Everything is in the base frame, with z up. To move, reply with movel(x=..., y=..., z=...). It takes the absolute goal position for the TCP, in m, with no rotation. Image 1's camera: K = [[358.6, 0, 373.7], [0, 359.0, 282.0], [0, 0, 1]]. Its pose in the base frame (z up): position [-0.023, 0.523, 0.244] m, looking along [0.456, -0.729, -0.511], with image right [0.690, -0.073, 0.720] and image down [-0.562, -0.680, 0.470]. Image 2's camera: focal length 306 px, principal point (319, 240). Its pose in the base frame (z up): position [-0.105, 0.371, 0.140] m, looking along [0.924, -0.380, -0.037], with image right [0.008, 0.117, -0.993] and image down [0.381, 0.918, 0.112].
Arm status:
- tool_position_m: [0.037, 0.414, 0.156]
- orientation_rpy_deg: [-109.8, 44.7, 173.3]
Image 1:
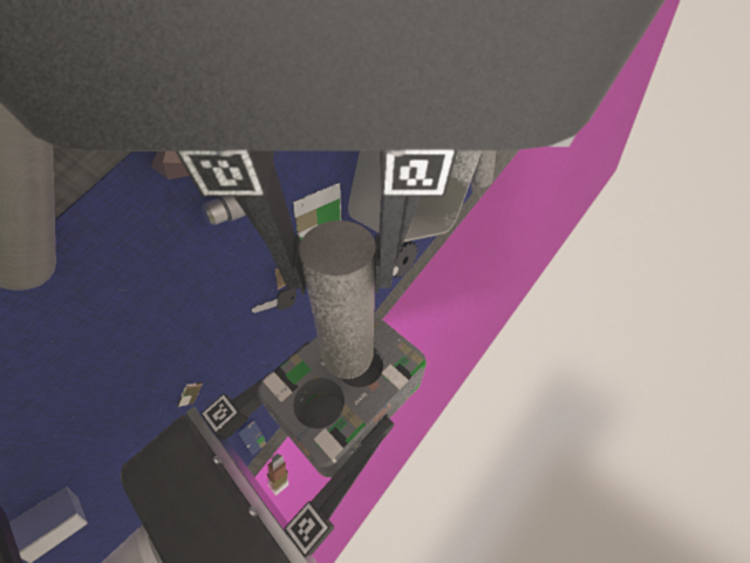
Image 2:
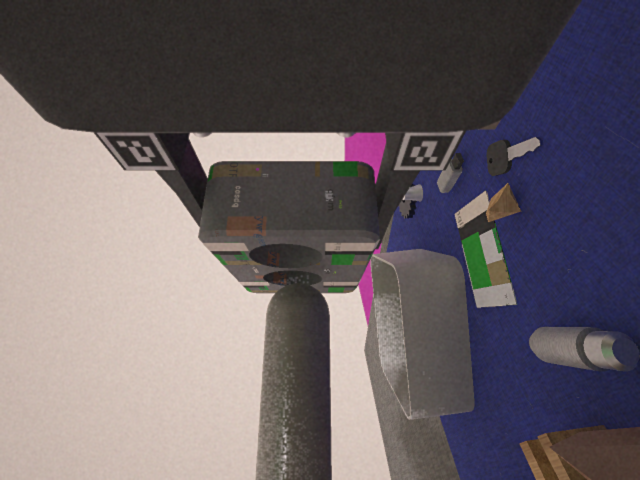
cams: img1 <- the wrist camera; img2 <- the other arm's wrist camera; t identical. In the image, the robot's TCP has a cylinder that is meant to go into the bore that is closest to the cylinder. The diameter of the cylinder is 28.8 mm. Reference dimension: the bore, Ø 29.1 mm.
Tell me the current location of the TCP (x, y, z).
[0.037, 0.414, 0.156]

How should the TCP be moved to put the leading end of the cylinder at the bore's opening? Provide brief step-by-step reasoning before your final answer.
Now at [0.037, 0.414, 0.156]
Move by [0.006, -0.005, 0.003]
x: 0.037 + 0.006 = 0.043
y: 0.414 - 0.005 = 0.409
z: 0.156 + 0.003 = 0.159
So: movel(x=0.043, y=0.409, z=0.159)

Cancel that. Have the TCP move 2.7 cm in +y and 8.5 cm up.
movel(x=0.037, y=0.441, z=0.241)
